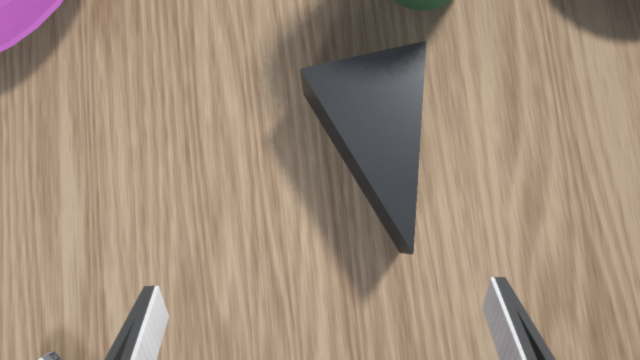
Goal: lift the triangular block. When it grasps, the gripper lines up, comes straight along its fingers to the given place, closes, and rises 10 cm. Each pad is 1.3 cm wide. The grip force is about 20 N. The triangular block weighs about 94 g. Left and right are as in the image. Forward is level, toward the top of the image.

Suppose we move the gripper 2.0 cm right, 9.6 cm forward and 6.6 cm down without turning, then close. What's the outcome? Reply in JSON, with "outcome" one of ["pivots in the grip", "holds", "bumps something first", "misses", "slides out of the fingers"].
{"outcome": "misses"}

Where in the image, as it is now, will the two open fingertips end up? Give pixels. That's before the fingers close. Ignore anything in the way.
[270, 55] and [470, 50]
